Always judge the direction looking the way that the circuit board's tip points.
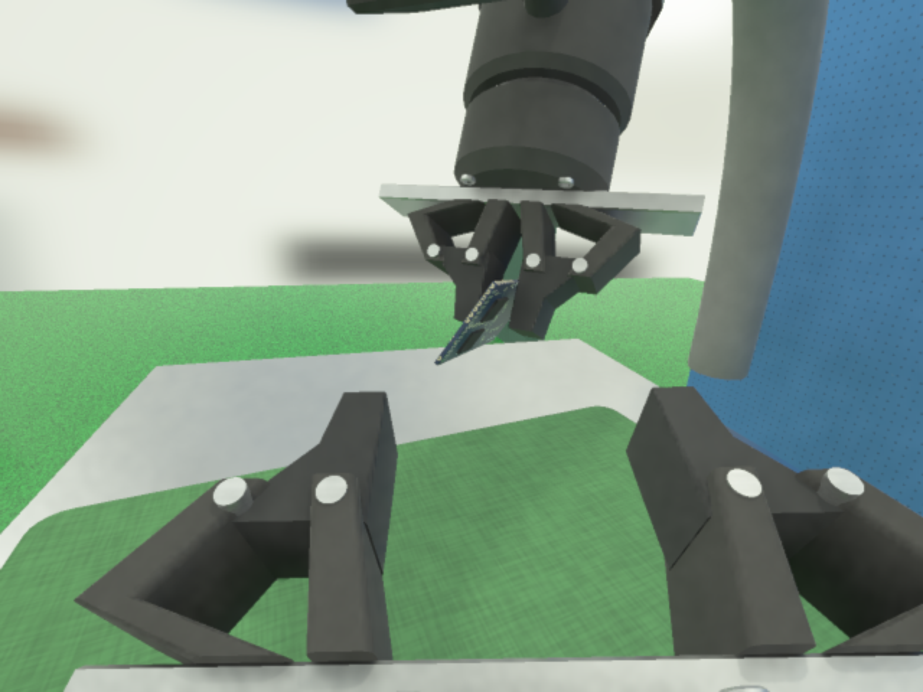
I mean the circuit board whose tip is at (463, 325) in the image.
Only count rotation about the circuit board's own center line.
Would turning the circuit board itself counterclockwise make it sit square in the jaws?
No
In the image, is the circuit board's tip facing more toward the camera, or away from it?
Toward
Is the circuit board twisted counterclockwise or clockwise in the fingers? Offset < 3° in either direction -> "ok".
Counterclockwise
